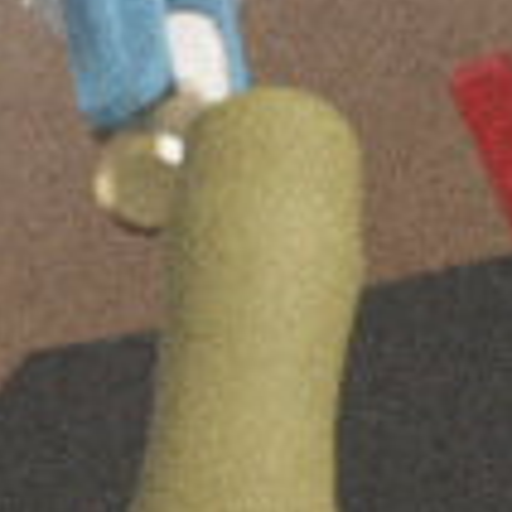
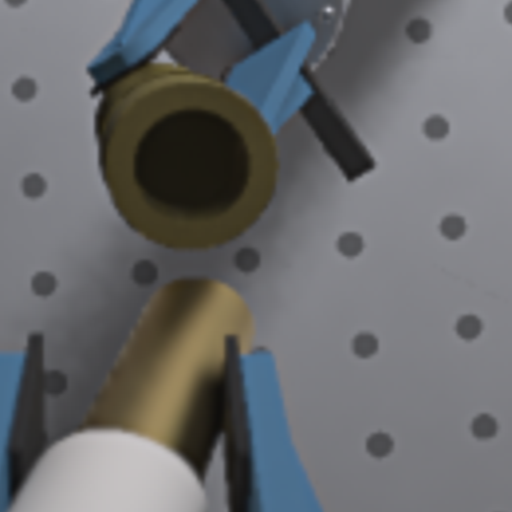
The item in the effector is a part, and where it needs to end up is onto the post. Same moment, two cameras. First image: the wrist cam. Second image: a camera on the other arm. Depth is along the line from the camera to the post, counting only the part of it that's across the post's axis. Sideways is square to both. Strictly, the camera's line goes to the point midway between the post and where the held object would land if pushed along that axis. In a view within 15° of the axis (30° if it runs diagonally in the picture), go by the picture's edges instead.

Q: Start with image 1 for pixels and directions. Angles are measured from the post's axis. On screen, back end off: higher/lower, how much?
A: Lower, 21°
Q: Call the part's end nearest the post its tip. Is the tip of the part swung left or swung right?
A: It's swung right.
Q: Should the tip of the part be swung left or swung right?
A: It should be swung left.
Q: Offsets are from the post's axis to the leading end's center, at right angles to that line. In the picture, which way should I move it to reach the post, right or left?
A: left
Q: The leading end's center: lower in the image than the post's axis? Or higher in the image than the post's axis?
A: Higher
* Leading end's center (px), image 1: (269, 162)
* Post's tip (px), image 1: (149, 189)
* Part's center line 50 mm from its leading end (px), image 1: (245, 400)
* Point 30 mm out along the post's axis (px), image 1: (134, 243)
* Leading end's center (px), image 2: (192, 166)
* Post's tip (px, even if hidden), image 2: (201, 321)
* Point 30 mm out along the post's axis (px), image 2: (236, 240)
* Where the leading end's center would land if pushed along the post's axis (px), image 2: (173, 197)
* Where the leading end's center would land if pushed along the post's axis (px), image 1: (268, 142)
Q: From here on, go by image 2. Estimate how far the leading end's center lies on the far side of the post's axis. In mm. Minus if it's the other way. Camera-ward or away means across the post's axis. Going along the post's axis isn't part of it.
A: -15.4
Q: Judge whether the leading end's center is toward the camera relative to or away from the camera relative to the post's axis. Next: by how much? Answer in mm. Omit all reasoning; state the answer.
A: Toward, 15.4 mm
